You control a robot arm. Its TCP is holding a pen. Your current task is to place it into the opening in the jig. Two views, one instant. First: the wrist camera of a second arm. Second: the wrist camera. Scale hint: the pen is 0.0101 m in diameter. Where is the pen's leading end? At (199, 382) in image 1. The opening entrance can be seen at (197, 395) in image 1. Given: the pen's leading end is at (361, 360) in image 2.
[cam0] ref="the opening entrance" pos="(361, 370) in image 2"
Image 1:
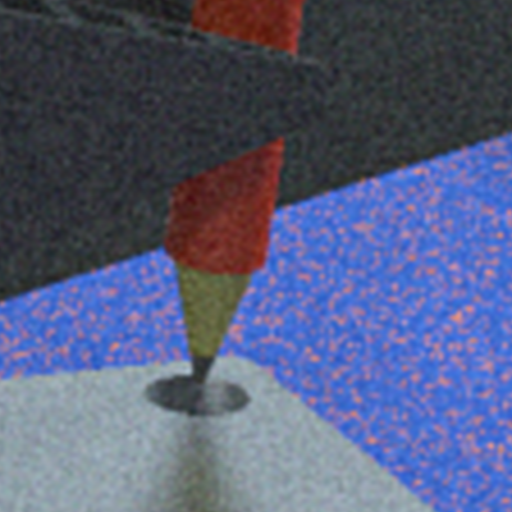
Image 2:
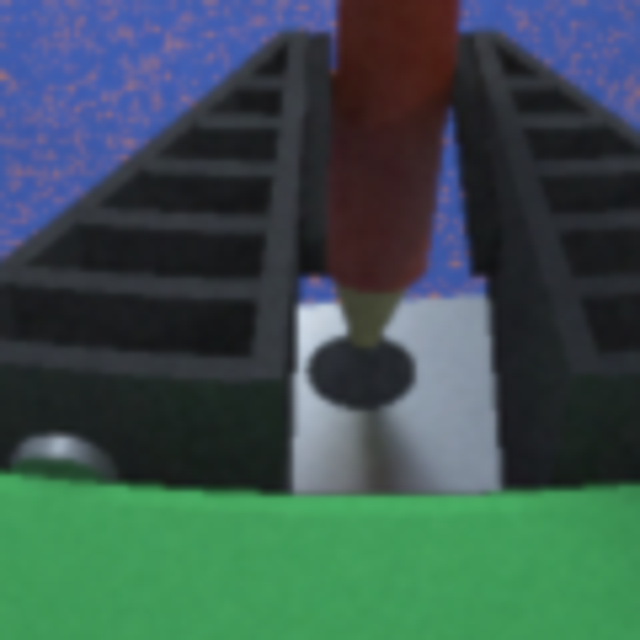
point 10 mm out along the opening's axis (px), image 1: (203, 301)
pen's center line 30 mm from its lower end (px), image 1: (236, 92)
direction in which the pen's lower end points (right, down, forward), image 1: [-0.16, 0.86, 0.48]
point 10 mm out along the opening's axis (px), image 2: (365, 301)
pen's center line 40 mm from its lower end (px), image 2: (398, 13)
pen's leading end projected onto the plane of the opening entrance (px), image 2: (361, 369)
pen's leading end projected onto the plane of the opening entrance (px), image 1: (198, 395)
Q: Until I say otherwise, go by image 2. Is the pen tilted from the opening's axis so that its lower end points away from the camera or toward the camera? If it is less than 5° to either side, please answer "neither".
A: neither
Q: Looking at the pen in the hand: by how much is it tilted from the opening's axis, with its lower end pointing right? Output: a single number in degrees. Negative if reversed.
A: -2
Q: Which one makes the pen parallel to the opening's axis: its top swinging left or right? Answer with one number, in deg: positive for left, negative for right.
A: 2
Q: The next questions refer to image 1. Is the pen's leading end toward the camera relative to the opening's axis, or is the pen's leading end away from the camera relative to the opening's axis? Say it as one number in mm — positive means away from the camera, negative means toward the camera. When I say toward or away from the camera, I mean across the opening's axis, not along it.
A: 0.0
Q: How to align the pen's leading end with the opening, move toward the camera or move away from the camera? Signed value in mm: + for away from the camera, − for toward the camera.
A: 0.0
